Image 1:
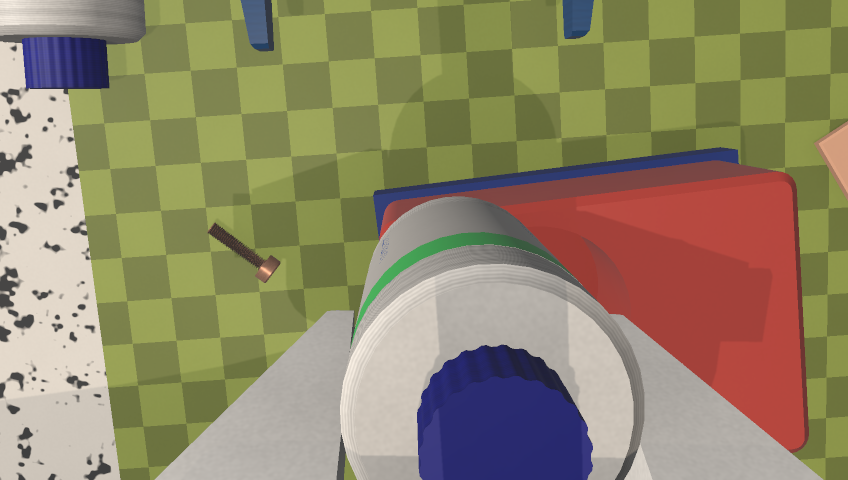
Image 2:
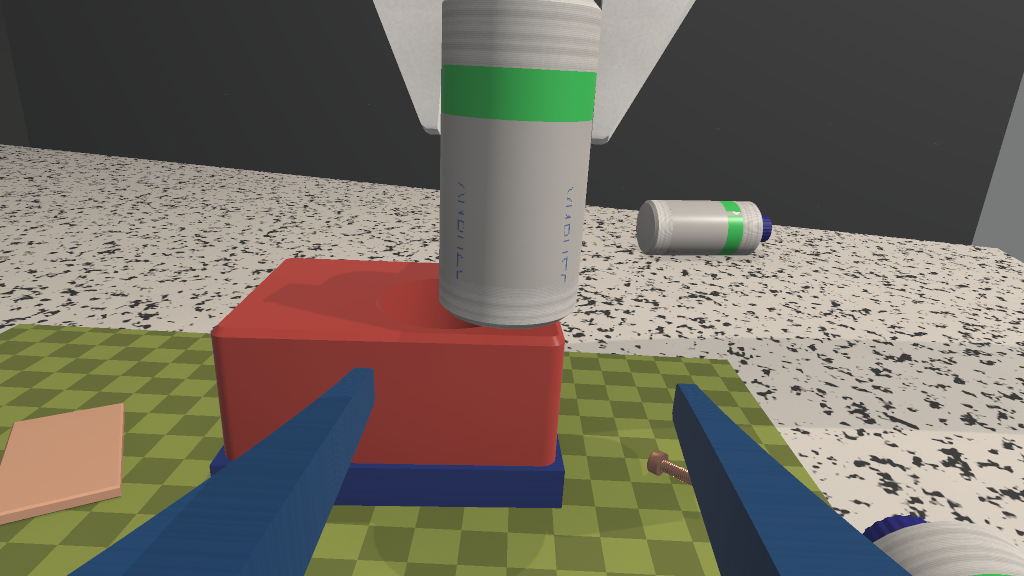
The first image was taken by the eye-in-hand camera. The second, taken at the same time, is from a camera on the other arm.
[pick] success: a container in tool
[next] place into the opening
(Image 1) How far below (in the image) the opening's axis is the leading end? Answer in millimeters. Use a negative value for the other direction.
-9.5
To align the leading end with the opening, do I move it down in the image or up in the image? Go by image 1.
Down
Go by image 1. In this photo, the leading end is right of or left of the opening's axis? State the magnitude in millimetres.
18.8 mm left
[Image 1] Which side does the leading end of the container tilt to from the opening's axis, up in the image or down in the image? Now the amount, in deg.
0°
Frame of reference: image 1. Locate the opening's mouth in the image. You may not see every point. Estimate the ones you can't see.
(537, 319)
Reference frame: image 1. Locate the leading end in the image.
(456, 283)
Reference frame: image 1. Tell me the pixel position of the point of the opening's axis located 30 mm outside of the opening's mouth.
(561, 359)
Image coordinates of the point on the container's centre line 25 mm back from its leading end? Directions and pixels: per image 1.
(464, 311)
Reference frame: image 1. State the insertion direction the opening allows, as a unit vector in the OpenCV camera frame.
[-0.02, -0.16, 0.99]
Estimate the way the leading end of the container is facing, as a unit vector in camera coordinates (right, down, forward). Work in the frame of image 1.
[-0.02, -0.16, 0.99]
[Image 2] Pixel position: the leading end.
(507, 305)
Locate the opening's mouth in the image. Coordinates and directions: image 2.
(448, 301)
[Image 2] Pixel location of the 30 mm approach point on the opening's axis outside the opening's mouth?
(449, 204)
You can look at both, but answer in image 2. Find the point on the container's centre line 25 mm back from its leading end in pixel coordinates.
(511, 220)
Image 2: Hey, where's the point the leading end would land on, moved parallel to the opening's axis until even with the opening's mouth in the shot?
(506, 317)
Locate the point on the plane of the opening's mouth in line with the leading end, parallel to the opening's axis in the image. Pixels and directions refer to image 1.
(455, 279)
